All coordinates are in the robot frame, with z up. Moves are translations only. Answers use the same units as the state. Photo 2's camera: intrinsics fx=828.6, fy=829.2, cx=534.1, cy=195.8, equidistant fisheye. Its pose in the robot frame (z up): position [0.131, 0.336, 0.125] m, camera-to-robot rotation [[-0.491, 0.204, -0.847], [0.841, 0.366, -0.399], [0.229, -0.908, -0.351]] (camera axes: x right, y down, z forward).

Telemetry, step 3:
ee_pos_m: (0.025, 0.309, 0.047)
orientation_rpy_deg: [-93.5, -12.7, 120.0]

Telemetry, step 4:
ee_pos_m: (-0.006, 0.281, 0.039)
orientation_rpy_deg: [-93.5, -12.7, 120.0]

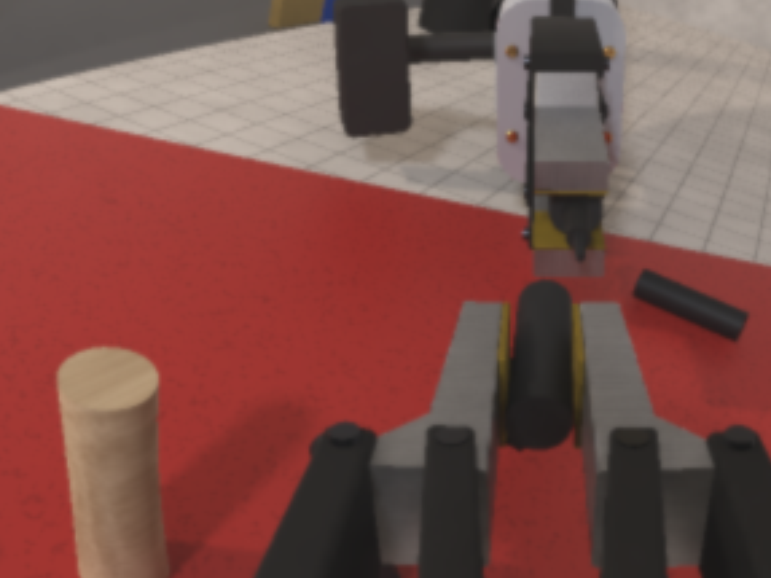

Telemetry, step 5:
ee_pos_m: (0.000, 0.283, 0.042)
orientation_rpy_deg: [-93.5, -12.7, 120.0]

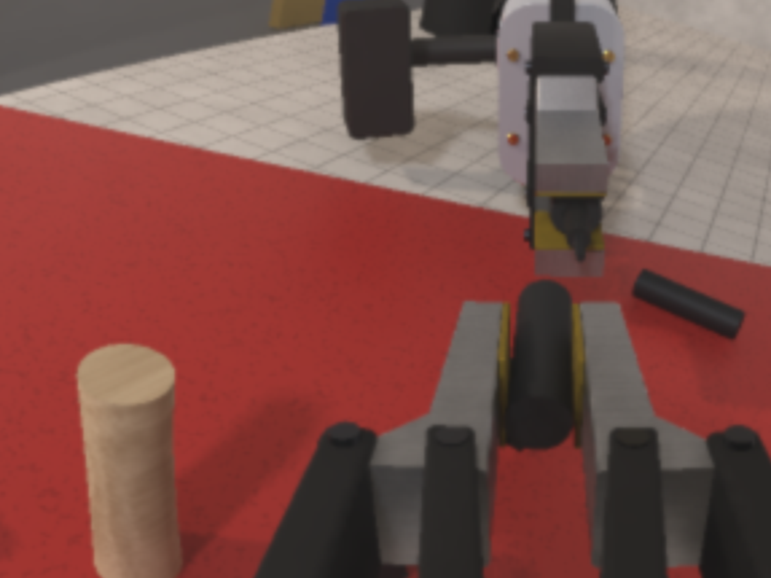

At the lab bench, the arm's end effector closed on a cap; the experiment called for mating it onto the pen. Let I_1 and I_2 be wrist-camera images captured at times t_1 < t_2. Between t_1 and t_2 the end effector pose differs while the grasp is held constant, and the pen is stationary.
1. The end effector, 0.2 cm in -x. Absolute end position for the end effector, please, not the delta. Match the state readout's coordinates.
(-0.002, 0.283, 0.042)
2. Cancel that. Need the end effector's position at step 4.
(-0.006, 0.281, 0.039)
